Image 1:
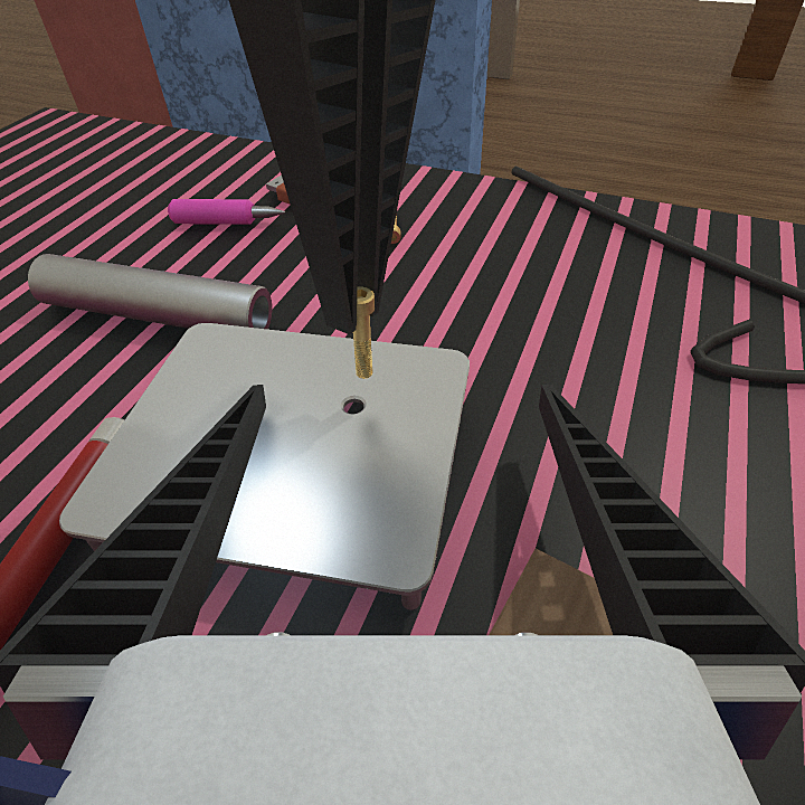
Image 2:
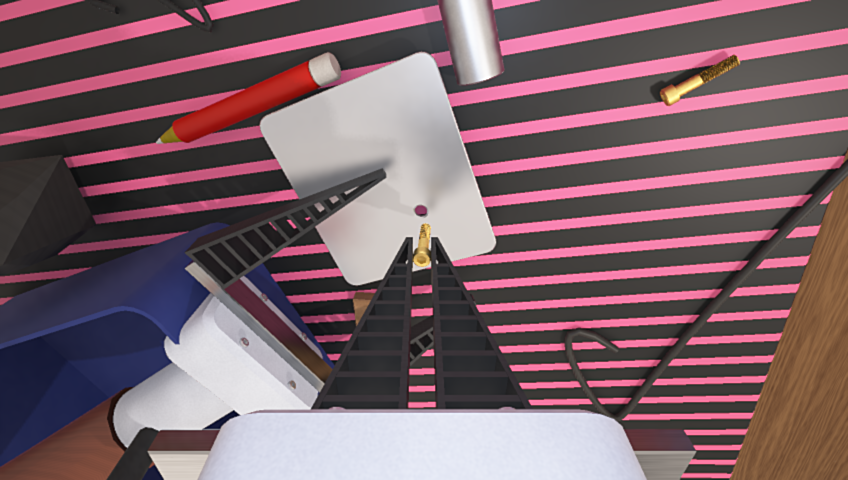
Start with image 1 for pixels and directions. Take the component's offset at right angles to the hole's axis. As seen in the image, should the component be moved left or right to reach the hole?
Left

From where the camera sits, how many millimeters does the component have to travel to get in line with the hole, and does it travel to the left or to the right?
4 mm, to the left

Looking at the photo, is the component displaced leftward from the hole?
No

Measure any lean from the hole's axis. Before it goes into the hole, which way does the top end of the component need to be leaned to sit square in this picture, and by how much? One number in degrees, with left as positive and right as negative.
2°

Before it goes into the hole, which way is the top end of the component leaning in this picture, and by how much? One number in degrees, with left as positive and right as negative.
-2°

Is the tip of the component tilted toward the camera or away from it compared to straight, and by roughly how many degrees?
Toward the camera, 2°

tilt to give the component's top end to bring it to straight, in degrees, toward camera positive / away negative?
+2°

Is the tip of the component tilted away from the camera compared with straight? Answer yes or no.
no

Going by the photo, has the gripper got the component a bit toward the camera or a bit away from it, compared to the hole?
A bit away from the camera, 1 mm.

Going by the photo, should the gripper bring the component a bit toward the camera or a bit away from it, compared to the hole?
A bit toward the camera, 1 mm.

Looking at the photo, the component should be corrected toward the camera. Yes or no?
Yes
